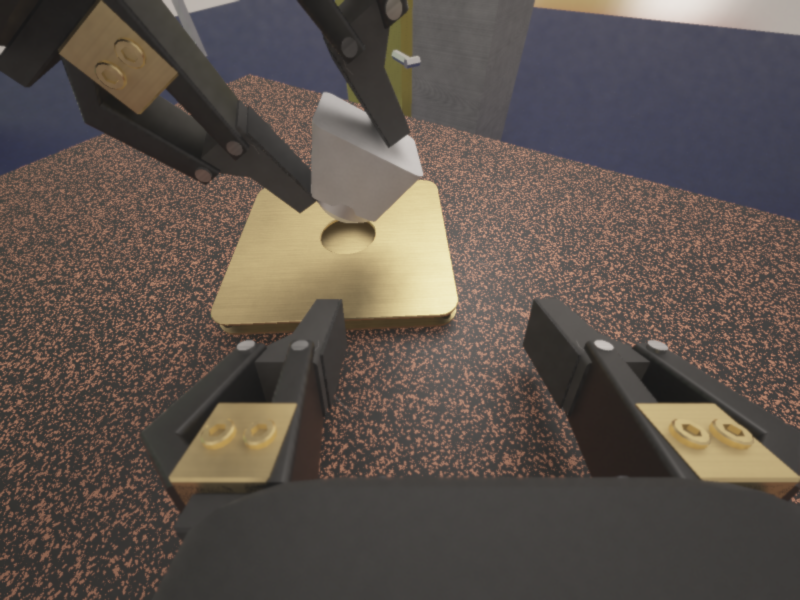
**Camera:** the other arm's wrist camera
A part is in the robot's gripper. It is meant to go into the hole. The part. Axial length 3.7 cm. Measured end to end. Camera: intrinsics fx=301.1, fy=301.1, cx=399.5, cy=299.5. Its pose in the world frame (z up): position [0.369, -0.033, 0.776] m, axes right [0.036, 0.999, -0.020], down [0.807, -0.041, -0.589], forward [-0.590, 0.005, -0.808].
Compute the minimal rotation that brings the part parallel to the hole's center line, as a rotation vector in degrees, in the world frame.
[29, 7, 0]
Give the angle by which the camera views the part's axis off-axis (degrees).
60 deg
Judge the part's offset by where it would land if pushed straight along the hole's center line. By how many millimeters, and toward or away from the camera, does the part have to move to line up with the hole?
12.7 mm away from the camera.
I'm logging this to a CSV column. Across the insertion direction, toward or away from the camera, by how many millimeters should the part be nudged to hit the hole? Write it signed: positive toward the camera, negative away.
-12.7
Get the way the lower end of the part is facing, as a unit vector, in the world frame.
[0.12, -0.48, -0.87]
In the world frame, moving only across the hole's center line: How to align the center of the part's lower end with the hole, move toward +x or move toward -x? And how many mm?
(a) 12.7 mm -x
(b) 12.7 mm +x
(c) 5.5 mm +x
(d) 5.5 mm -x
a
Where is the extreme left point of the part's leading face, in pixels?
[320, 203]
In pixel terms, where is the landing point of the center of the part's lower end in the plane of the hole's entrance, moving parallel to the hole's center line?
[349, 249]
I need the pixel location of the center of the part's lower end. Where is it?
[340, 209]
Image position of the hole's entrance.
[348, 233]
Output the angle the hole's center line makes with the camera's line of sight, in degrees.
49 deg
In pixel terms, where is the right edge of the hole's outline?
[374, 229]
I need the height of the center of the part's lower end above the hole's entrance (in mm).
26.0 mm
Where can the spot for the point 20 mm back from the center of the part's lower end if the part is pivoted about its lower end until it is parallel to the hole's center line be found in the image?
[331, 168]
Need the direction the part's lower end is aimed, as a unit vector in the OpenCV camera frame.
[-0.45, 0.63, 0.63]
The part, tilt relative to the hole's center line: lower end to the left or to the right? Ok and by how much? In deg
Left, 29 deg
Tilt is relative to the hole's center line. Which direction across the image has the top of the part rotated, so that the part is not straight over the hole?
Right
